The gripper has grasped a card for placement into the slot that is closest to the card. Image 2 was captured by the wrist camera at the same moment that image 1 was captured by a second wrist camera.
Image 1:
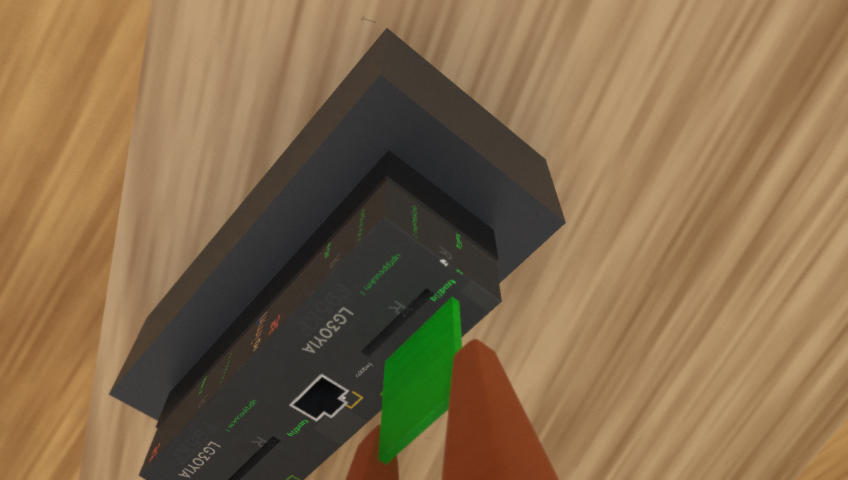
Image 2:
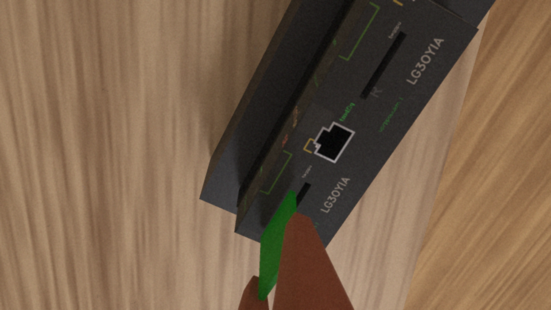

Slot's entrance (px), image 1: (396, 323)
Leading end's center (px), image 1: (421, 331)
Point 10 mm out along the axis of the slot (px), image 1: (395, 351)
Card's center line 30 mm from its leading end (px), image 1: (420, 421)
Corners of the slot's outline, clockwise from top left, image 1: (360, 351), (426, 288), (434, 293), (368, 357)
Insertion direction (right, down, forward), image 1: [0.00, -0.52, 0.85]
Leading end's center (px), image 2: (277, 214)
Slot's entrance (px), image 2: (292, 208)
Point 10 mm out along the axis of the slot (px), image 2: (293, 223)
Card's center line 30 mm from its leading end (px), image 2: (277, 271)
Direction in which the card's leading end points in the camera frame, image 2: [0.00, -0.49, 0.87]
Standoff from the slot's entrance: 2.7 mm
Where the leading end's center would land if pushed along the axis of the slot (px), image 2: (277, 210)
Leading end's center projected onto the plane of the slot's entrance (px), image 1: (421, 324)
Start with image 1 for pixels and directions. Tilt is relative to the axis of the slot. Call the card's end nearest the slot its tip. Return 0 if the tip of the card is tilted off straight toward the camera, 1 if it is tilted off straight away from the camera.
1
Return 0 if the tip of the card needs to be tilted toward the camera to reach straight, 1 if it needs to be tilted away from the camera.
0
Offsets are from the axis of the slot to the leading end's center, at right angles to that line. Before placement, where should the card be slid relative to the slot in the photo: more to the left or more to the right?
It should be slid more to the left.
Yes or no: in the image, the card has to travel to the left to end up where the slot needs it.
Yes
